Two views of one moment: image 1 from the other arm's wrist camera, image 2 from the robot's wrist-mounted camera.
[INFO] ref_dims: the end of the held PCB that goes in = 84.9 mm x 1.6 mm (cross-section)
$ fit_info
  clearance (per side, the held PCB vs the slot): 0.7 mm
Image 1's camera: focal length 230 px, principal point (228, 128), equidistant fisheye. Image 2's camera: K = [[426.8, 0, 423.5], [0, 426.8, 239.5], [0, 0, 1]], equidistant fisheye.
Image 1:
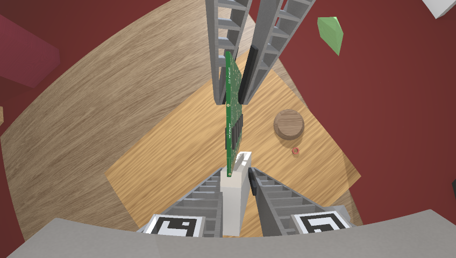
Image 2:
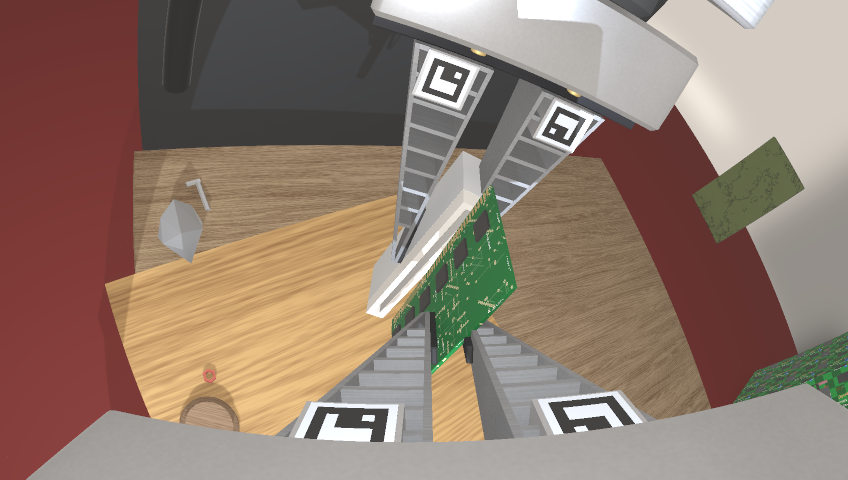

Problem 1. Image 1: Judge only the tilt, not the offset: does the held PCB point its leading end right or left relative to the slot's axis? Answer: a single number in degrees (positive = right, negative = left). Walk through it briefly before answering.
Leading end at (236, 151)
30 mm back along its center line: (236, 98)
If it were straight, that would be at (238, 98)
The difference has a component of 1.4 px left
At about 1.8 px/mm, that's 1.4 / 1.8 = 0.8 mm
Its rear end leans asin(0.8 / 30) = 2° that way, so its leading end points right
=> 2
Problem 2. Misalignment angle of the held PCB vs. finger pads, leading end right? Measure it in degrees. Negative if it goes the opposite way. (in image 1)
1
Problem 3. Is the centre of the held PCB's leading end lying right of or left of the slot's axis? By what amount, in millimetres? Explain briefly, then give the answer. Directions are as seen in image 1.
Leading end at (236, 151), slot at (240, 158)
Gap along the axis ≈ 6.0 mm
Pushed straight in, it lands at (236, 162)
Its miss has a component of 4.1 px left
Scale that way ≈ 1.66 px/mm
Offset = 4.1 / 1.66 = 2.5 mm
=> 2.5 mm left
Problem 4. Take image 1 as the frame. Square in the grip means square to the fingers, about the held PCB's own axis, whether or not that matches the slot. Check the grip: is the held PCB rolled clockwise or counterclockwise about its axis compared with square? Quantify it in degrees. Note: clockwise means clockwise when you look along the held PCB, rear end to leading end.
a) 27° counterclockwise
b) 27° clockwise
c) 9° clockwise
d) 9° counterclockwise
b
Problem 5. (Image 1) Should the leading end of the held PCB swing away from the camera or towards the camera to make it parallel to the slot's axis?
towards
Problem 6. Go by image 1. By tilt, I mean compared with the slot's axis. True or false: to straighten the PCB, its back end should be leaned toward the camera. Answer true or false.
false
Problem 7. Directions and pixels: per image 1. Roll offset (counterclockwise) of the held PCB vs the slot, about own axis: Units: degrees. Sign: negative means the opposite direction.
2
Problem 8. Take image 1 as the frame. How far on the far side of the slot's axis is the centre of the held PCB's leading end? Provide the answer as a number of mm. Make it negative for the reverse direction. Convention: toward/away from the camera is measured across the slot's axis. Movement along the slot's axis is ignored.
-16.4
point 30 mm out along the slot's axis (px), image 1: (241, 111)
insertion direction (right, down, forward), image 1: [-0.02, 1.00, 0.00]
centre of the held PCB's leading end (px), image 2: (435, 262)
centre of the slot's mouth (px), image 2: (415, 270)
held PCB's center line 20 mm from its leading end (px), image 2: (437, 301)
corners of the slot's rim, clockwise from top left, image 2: (465, 211), (471, 214), (379, 313), (374, 311)
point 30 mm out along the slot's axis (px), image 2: (410, 330)
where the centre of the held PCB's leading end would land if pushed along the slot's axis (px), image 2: (436, 251)
